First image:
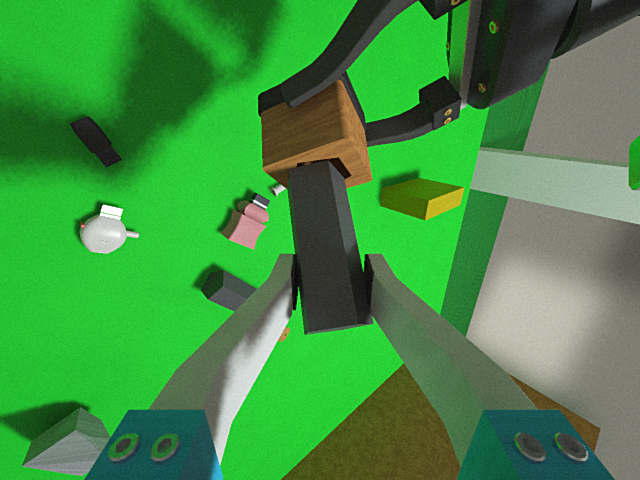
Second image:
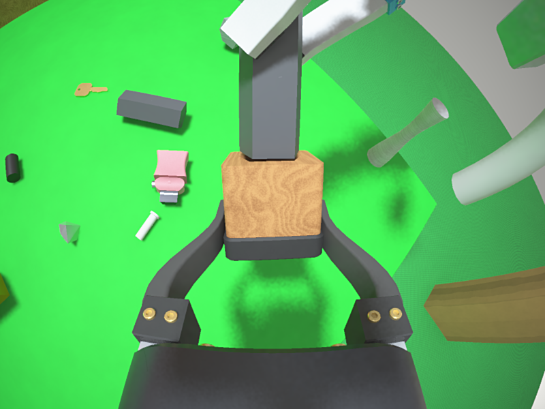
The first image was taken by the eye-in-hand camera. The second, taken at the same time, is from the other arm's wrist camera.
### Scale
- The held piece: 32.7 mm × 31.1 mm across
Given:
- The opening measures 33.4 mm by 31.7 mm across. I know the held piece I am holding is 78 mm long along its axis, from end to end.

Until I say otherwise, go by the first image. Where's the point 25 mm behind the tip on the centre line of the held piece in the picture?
(320, 221)

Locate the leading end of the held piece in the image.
(313, 179)

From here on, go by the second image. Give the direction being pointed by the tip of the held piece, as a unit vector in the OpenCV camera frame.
[-0.02, 0.92, 0.40]

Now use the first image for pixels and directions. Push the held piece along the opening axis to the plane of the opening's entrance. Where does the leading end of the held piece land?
(313, 177)

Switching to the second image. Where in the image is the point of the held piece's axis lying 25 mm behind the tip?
(271, 104)

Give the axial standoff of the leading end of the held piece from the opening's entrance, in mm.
1

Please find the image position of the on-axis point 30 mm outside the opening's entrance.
(269, 97)

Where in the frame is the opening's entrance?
(270, 156)

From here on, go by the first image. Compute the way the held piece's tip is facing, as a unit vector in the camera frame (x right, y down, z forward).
[-0.14, -0.93, 0.35]

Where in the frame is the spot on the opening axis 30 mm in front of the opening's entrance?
(326, 227)

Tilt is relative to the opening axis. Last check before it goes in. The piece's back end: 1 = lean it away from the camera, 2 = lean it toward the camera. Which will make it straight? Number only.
1

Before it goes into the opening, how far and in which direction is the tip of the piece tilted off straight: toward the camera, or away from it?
3° away from the camera

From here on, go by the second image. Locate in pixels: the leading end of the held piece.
(270, 152)

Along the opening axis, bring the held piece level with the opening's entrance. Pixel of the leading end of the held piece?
(270, 155)

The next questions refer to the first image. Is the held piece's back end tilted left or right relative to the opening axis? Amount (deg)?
3° right

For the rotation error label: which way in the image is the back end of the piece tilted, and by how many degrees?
Right, 3°

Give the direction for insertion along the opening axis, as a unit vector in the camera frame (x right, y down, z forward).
[-0.09, -0.95, 0.30]

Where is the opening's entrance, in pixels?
(320, 174)

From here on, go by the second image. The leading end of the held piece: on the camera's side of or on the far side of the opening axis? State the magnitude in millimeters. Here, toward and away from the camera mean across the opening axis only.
4 mm to the far side

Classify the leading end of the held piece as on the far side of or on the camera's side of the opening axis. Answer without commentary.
Far side

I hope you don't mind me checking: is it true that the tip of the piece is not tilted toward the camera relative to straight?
Yes

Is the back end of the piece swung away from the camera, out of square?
No
